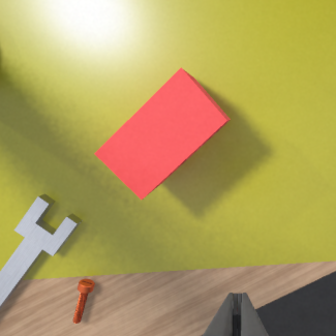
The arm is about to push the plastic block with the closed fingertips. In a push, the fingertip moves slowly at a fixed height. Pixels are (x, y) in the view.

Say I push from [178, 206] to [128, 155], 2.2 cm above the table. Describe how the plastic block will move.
It slides, and turns clockwise by about 45° (seen from above).
